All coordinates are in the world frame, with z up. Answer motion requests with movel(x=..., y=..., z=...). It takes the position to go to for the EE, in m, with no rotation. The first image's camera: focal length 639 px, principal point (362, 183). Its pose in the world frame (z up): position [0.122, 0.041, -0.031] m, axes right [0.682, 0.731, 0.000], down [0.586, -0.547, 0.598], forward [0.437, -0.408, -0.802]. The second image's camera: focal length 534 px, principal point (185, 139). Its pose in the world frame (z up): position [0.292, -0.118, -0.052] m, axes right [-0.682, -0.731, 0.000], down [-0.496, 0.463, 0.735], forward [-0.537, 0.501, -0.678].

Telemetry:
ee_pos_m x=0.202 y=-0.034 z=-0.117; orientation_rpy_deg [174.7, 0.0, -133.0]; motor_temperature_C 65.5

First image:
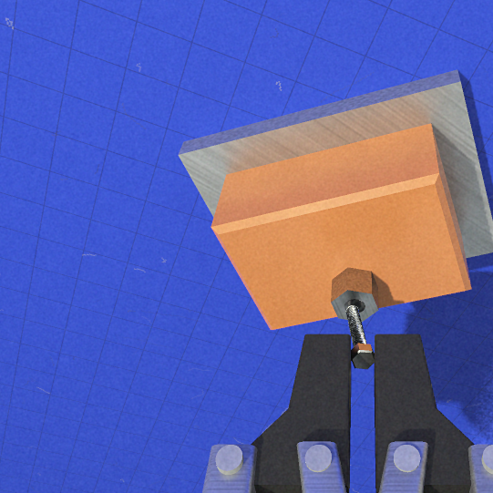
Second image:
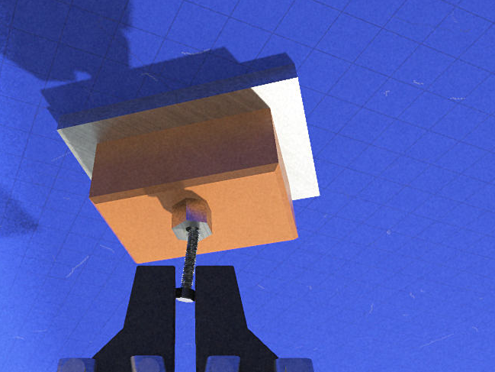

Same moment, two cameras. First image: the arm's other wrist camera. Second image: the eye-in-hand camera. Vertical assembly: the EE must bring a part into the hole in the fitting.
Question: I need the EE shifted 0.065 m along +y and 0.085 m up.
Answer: movel(x=0.202, y=0.031, z=-0.032)
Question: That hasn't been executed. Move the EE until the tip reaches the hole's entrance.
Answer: movel(x=0.202, y=-0.033, z=-0.118)
